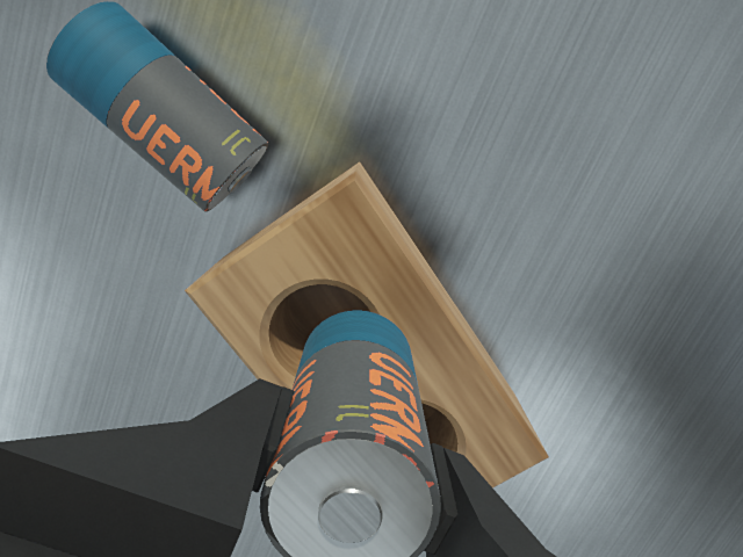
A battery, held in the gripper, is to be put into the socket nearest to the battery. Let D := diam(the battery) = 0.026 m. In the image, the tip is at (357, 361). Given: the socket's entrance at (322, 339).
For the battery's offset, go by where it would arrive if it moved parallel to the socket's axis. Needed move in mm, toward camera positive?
0.7 mm

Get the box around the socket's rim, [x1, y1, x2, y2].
[267, 286, 377, 388]

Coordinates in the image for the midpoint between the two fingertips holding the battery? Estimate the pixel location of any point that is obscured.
(355, 434)

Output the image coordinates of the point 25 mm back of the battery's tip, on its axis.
(354, 417)

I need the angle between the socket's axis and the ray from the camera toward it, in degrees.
23.8

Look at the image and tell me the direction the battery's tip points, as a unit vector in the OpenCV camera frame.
[-0.01, -0.27, 0.96]

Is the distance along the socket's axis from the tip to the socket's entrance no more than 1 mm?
no

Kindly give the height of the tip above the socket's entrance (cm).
0.86

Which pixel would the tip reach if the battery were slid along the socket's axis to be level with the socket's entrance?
(358, 346)
